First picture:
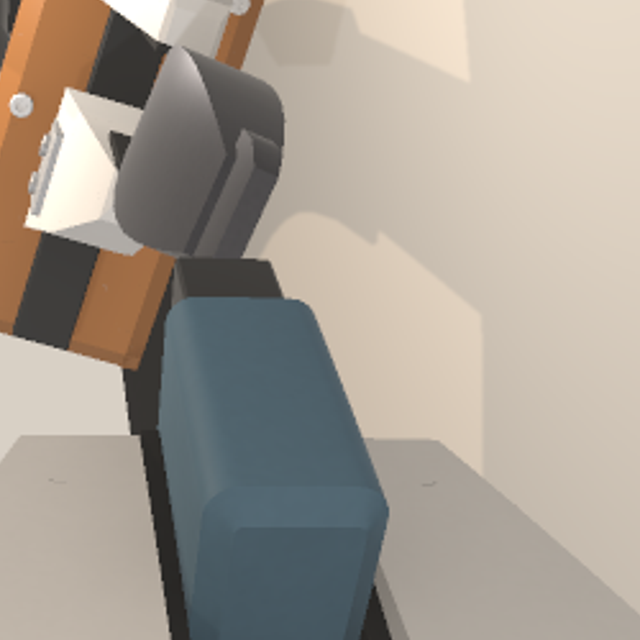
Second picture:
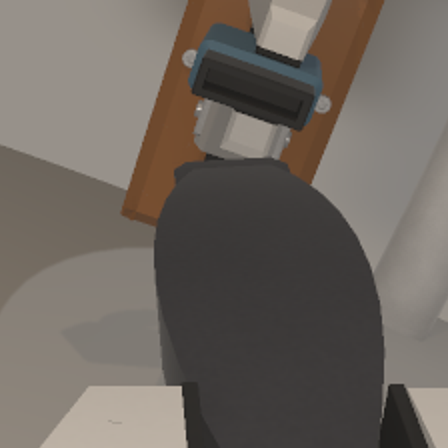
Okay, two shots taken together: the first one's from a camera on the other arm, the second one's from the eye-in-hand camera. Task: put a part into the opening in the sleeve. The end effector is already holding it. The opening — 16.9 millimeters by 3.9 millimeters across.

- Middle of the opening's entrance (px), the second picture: (252, 94)
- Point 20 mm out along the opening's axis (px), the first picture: (183, 257)
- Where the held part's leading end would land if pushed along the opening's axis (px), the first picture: (287, 371)
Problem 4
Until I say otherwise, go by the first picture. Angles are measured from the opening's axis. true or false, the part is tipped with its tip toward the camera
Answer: true
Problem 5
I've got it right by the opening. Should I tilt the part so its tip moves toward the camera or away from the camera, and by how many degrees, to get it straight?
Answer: Tip away from the camera, 10°
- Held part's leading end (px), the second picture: (228, 167)
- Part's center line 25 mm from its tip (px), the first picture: (206, 175)
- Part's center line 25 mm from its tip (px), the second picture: (246, 239)
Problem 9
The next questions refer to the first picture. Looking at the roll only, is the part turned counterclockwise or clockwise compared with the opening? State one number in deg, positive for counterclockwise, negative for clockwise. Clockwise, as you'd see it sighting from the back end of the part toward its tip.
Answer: 21
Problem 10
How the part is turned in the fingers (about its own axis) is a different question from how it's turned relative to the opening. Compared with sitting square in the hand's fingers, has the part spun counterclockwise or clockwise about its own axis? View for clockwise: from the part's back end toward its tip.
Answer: Counterclockwise
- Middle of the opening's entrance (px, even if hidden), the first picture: (212, 374)
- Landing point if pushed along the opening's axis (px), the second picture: (239, 124)
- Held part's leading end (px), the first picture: (239, 231)
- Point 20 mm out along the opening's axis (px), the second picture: (246, 123)
